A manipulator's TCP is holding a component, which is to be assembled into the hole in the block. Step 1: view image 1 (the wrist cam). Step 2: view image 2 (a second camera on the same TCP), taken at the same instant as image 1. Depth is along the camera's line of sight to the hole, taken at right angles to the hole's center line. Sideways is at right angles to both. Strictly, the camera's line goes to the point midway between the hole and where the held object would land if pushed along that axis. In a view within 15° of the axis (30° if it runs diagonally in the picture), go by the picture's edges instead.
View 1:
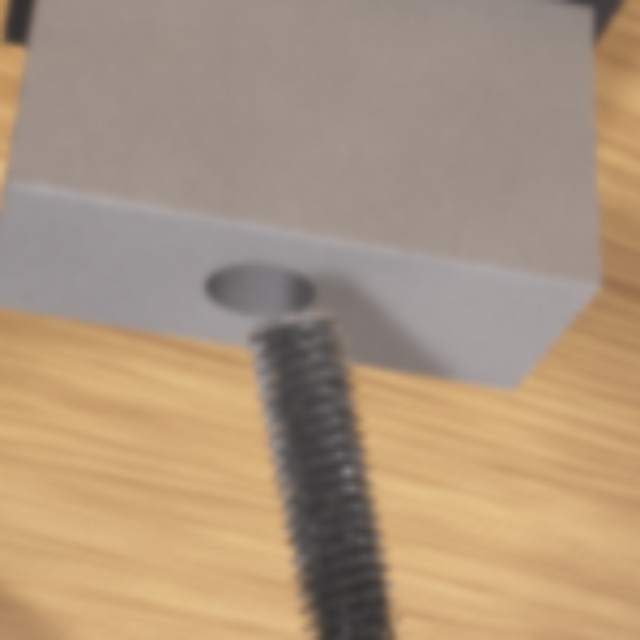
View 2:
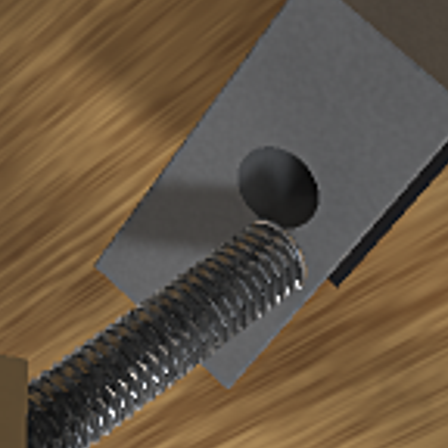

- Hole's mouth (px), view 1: [260, 291]
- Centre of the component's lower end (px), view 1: [293, 325]
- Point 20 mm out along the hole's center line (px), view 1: [241, 521]
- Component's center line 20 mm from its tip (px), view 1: [343, 578]
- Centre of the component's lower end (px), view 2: [279, 252]
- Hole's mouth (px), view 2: [277, 187]
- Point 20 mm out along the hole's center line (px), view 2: [181, 286]
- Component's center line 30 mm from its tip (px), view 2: [43, 426]
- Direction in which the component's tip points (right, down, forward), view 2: [0.71, -0.39, 0.59]
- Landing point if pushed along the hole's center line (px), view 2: [300, 229]
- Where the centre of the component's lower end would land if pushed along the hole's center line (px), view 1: [297, 269]
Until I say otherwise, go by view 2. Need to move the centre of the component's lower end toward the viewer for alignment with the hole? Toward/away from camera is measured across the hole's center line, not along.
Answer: Yes
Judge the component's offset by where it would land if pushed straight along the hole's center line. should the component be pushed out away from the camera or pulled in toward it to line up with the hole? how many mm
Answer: pulled in toward the camera, 1.8 mm
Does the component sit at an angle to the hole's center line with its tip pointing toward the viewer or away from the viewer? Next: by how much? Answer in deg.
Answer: Toward, 18°
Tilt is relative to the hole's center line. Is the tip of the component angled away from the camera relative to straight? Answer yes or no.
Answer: no
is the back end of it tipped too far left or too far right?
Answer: left
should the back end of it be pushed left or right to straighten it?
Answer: right
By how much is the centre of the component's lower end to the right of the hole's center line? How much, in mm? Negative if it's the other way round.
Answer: 4.5
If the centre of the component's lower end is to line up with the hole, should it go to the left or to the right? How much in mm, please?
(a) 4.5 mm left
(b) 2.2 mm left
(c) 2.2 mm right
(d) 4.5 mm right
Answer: a
